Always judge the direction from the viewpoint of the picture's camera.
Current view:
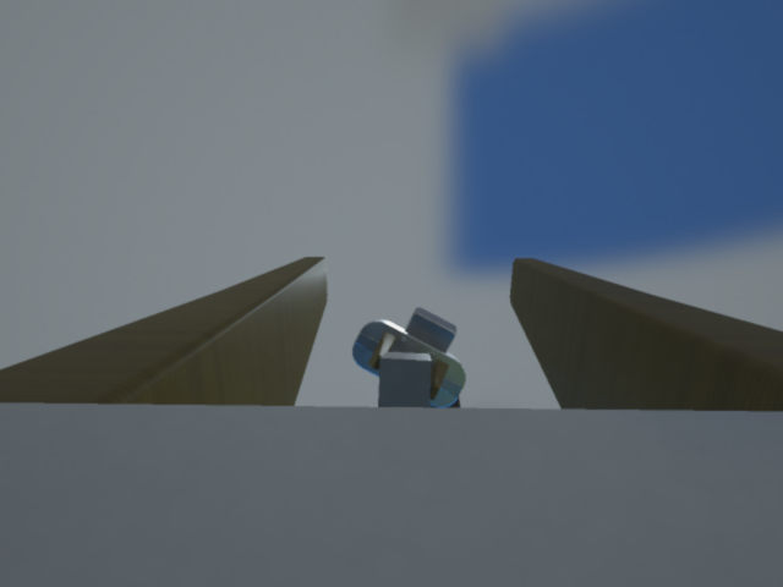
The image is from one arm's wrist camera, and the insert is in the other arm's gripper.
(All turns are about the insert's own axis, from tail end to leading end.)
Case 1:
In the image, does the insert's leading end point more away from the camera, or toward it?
toward
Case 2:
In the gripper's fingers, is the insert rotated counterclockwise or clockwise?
counterclockwise
